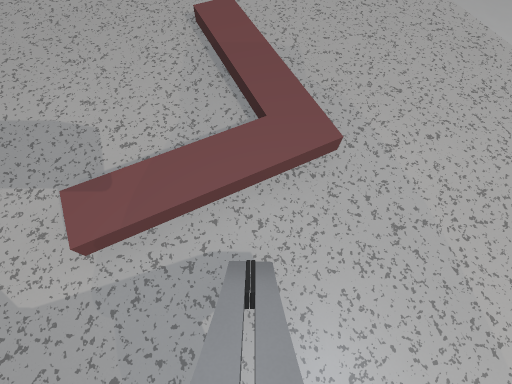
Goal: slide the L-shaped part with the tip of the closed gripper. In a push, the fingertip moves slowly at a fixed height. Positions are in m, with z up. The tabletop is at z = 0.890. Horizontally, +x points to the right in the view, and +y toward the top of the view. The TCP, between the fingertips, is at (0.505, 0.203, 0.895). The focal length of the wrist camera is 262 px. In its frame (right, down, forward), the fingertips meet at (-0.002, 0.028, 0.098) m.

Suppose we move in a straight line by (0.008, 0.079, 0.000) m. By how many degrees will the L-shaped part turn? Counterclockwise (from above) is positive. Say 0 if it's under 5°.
8
